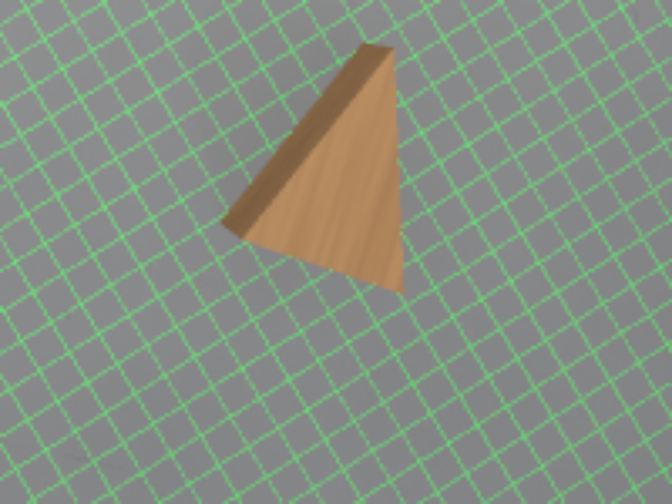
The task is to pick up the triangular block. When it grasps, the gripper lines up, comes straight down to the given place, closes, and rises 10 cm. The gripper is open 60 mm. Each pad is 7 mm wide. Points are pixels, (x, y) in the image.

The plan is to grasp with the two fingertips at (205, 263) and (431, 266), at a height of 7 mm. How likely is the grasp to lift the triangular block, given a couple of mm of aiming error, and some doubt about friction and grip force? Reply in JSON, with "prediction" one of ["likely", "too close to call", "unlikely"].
{"prediction": "too close to call"}
